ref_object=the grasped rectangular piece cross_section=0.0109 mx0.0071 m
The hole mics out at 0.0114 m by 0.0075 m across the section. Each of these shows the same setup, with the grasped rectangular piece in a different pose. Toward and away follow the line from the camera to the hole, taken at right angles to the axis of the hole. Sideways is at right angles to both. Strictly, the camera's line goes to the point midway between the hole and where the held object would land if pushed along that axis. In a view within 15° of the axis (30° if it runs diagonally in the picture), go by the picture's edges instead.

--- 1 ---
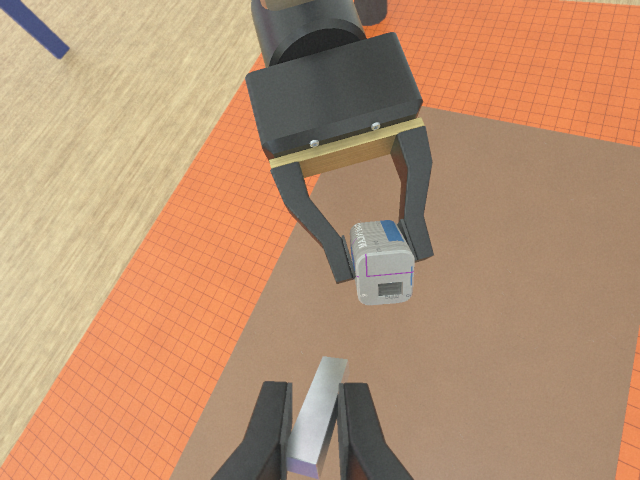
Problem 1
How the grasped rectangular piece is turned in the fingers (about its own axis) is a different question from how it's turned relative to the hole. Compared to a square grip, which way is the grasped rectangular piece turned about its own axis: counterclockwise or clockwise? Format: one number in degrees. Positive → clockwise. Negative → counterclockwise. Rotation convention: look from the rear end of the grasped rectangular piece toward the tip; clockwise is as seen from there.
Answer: -10

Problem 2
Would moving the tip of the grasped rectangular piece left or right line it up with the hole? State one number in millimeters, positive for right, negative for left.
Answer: 30.0

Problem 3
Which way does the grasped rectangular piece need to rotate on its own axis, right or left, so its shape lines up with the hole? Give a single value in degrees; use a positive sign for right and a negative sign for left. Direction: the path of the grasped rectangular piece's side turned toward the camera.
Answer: 3

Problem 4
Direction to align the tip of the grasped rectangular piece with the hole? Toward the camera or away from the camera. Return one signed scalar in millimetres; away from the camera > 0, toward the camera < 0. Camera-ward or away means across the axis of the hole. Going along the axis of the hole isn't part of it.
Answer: -9.4

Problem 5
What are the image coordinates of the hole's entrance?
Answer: [390, 289]

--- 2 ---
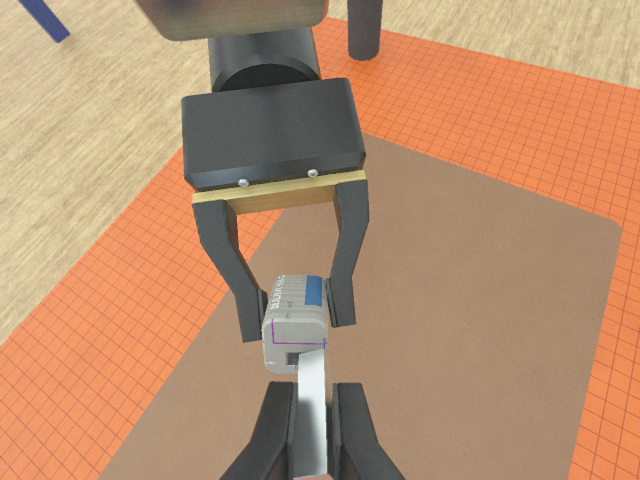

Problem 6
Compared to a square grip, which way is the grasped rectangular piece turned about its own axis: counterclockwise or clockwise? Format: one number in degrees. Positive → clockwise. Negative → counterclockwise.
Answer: -23

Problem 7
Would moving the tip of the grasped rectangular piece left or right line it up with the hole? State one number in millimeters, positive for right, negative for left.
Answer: -5.9

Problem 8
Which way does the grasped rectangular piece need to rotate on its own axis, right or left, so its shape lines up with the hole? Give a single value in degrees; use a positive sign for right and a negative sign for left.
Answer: 23

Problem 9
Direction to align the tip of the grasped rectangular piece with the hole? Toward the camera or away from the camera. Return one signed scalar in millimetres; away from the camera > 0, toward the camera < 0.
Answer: 4.5

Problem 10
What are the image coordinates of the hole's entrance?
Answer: [300, 359]

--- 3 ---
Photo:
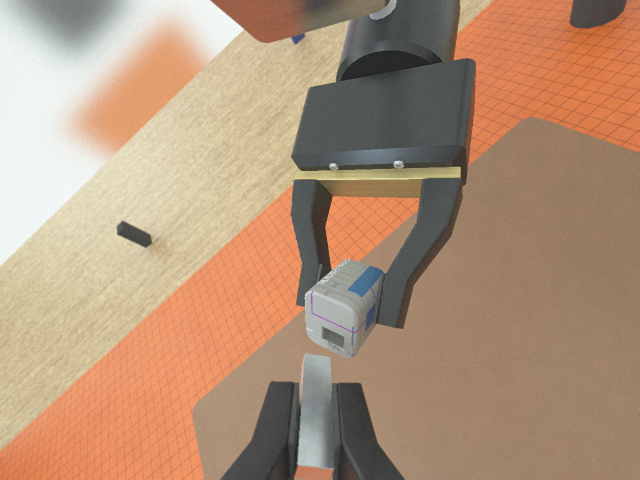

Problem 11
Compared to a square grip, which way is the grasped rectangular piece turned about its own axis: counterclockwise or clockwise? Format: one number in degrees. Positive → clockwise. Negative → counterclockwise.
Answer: 10

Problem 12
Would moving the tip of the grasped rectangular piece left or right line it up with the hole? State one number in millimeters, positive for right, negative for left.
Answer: -0.8

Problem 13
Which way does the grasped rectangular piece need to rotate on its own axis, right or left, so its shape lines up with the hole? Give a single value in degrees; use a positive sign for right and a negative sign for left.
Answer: -12

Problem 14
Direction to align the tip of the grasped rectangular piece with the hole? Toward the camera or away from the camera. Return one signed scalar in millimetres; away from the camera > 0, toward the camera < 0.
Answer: -1.5

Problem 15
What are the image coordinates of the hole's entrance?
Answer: [332, 338]

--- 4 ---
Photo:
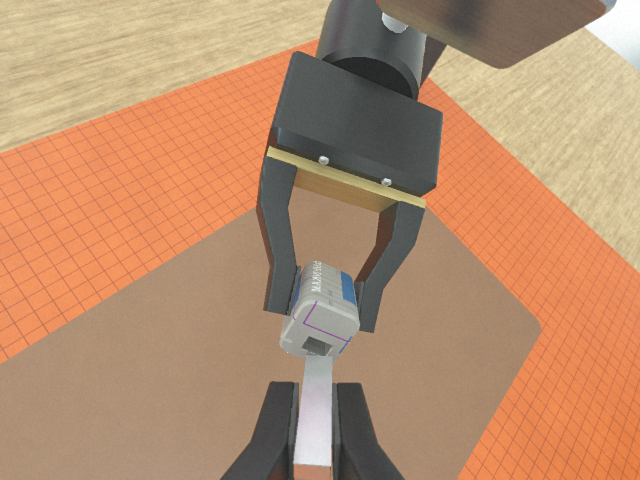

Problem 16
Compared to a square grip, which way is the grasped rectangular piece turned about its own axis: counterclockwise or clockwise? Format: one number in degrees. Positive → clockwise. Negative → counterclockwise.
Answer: 0

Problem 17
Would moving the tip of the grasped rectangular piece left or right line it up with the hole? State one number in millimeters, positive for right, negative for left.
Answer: -1.1

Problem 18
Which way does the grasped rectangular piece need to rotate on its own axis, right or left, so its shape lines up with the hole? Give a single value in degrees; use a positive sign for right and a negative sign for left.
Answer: 26

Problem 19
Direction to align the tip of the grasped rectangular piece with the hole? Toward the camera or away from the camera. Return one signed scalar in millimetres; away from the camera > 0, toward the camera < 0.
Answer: -4.0

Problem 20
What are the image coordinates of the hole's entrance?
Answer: [317, 347]

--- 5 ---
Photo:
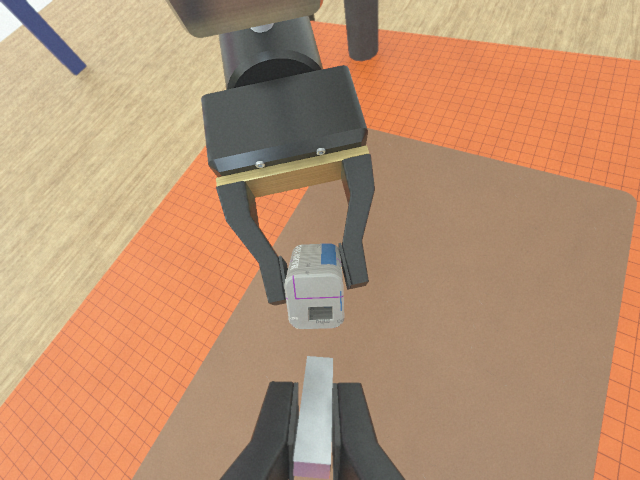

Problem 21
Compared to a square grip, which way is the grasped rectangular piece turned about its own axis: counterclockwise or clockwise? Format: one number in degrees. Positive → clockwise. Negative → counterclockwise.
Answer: 1

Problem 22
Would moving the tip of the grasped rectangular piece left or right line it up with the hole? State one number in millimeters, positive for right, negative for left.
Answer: -0.3

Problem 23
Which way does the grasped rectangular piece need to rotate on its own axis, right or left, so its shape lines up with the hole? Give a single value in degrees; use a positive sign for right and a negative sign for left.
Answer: -6

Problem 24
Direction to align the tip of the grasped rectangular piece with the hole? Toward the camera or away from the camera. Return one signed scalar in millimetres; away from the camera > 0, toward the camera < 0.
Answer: -9.2

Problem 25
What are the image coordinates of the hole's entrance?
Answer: [320, 313]

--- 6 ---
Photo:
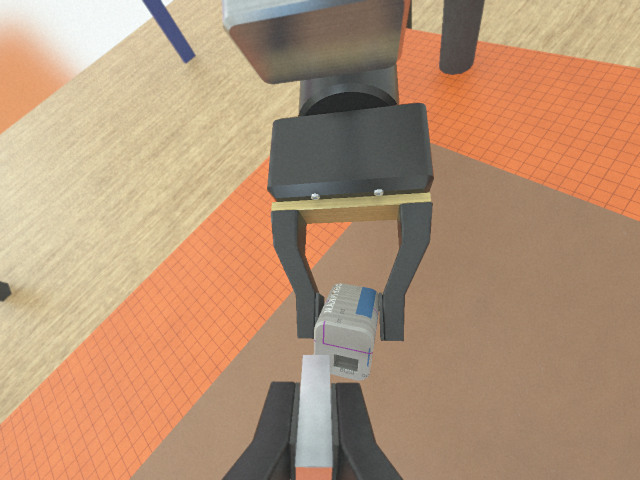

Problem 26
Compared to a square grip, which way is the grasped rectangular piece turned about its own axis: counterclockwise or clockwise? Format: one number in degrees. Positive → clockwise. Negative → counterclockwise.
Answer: 0

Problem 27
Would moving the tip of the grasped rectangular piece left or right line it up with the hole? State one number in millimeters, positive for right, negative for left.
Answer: 12.8

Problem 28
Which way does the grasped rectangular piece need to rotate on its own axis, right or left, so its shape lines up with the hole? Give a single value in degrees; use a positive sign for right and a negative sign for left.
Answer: 0

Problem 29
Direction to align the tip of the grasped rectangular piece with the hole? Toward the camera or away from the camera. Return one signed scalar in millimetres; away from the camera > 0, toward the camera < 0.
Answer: 8.0

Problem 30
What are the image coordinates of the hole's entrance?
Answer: [345, 363]

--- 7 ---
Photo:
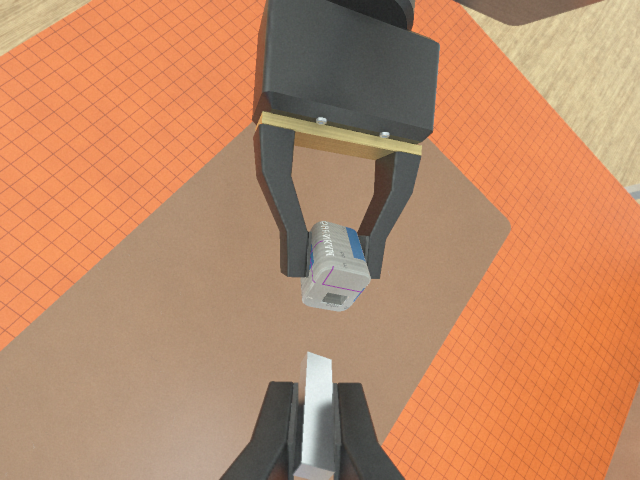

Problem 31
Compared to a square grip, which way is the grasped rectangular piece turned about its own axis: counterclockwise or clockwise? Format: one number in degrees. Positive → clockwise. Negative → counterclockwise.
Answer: 24

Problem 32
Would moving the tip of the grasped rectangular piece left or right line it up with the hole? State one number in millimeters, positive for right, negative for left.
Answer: 12.4

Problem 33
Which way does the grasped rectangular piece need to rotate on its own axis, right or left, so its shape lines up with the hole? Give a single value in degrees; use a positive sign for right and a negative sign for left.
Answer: -2

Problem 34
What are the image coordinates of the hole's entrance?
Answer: [334, 299]
